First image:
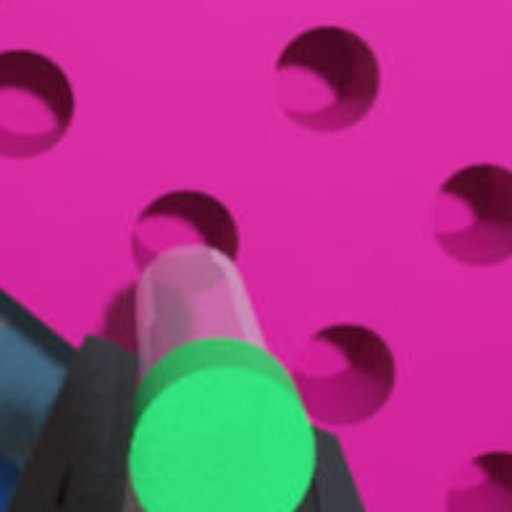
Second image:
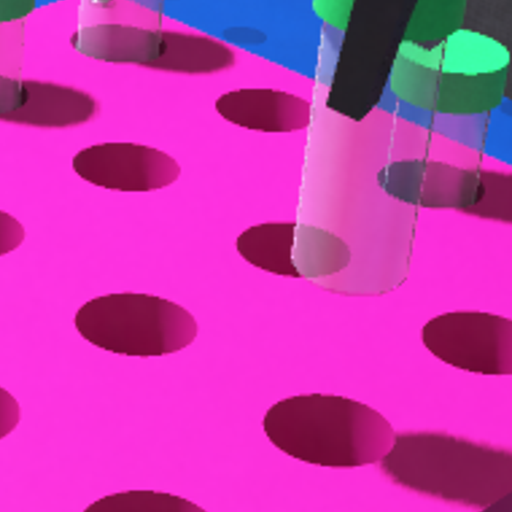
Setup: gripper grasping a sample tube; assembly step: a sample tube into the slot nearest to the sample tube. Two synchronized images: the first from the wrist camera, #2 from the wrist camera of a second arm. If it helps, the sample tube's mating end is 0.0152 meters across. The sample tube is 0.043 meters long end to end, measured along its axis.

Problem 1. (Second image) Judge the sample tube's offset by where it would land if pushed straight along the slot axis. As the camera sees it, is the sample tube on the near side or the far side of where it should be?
the near side
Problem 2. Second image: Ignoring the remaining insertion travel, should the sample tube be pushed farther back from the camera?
Yes.
